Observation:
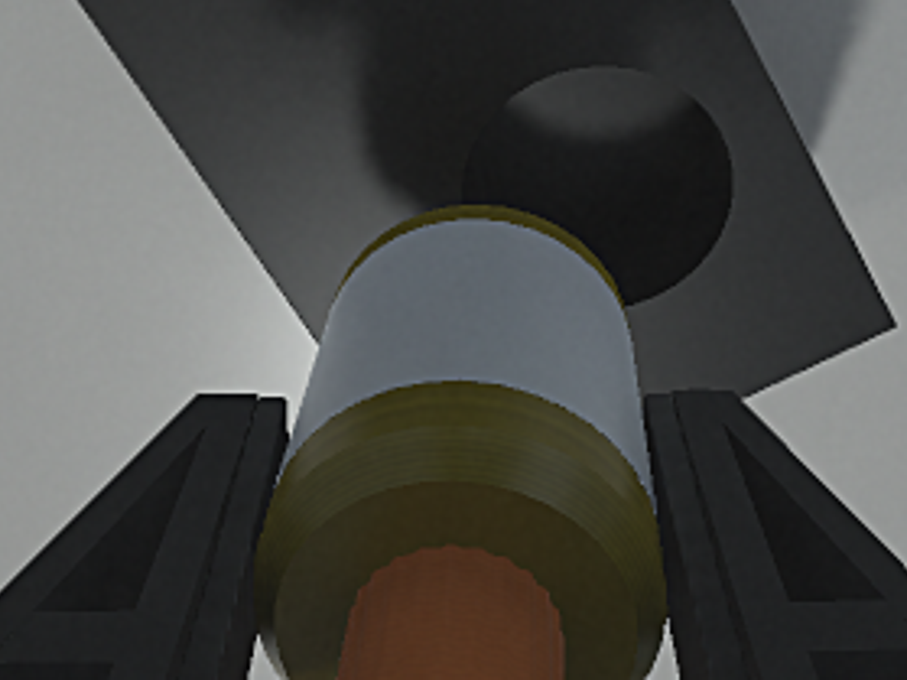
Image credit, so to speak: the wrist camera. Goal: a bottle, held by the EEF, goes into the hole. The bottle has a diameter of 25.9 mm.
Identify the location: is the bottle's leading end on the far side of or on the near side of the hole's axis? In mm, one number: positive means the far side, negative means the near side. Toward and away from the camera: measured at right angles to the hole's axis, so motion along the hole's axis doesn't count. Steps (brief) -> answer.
Leading end at (479,326), hole at (598,192)
Gap along the axis ≈ 12.7 mm
Pushed straight in, it lands at (477,242)
Its miss has a component of 33.1 px to the far side
Scale that way ≈ 8.85 px/mm
Offset = 33.1 / 8.85 = 3.7 mm
Answer: 3.7
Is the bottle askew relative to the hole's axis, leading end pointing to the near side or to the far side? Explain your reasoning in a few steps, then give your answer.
Leading end at (479,326)
30 mm back along its center line: (454,647)
If it were straight, that would be at (489,660)
The difference has a component of 16.4 px to the near side
At about 13.09 px/mm, that's 16.4 / 13.09 = 1.3 mm
Its back end leans asin(1.3 / 30) = 2° that way, so its leading end points to the far side
Answer: Far side
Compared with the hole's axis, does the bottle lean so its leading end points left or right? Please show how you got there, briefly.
Leading end at (479,326)
30 mm back along its center line: (454,647)
If it were straight, that would be at (489,660)
The difference has a component of 32.7 px left
At about 16.82 px/mm, that's 32.7 / 16.82 = 1.9 mm
Its back end leans asin(1.9 / 30) = 4° that way, so its leading end points right
Answer: Right
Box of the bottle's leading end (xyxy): [357, 214, 603, 432]
